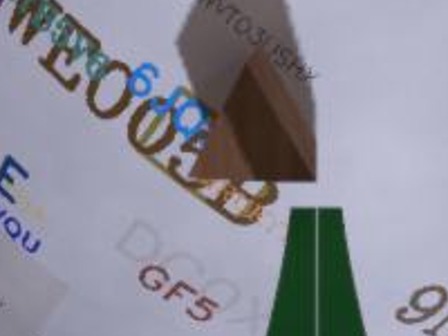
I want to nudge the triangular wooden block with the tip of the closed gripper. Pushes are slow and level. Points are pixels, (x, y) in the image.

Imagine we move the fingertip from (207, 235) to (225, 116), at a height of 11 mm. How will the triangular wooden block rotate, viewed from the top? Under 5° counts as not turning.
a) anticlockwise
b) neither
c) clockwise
c
